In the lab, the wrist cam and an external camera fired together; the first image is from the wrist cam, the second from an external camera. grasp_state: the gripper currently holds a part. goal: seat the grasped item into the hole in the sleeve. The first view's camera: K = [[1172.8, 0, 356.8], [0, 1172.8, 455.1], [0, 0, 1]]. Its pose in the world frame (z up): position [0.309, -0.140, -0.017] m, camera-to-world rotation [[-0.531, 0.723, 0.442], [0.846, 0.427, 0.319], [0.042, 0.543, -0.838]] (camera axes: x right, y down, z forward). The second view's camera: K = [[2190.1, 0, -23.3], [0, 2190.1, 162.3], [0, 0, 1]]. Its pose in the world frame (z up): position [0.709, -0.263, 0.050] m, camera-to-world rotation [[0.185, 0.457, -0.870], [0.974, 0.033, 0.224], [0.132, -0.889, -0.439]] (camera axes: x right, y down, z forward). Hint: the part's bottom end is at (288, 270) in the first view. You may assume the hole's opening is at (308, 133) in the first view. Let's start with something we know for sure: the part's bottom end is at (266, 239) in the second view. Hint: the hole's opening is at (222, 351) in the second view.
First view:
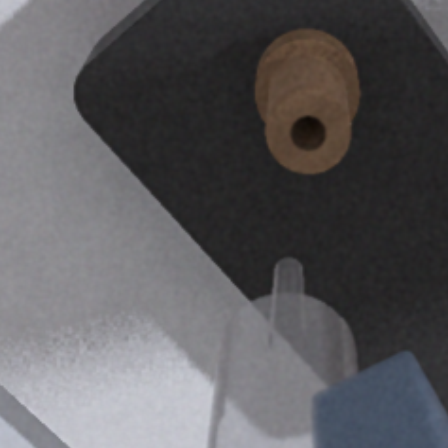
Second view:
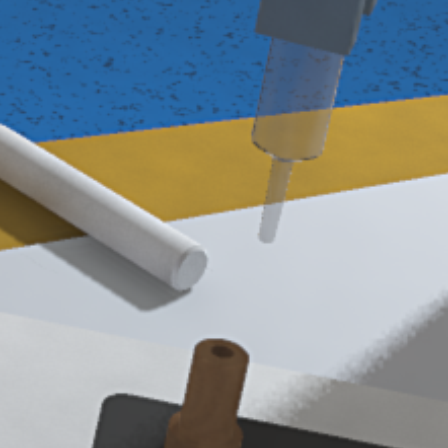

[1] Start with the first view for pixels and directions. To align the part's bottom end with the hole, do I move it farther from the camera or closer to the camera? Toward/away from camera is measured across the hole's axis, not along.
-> closer

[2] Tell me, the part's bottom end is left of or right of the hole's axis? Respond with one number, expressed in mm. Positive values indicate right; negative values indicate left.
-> -2.4

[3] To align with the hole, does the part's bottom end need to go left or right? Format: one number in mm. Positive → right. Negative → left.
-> 2.4
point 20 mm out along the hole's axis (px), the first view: (309, 186)
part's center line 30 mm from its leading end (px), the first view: (286, 402)
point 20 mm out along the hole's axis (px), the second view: (240, 265)
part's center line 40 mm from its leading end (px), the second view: (306, 51)
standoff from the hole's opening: 29.8 mm
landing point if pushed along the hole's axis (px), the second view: (237, 370)
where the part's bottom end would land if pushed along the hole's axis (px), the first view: (290, 180)

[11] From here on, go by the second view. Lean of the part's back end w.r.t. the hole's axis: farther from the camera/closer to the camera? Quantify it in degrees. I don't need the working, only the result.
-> 0 degrees
